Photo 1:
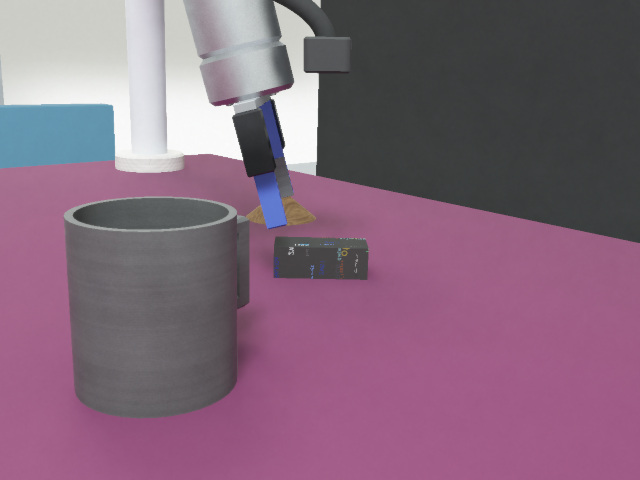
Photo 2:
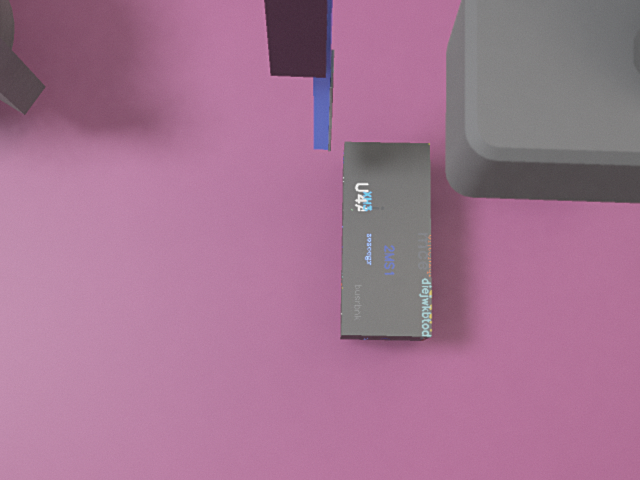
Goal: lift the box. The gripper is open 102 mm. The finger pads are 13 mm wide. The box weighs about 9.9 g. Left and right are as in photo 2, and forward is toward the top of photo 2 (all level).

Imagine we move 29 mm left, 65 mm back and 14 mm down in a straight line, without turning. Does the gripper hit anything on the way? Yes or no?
No
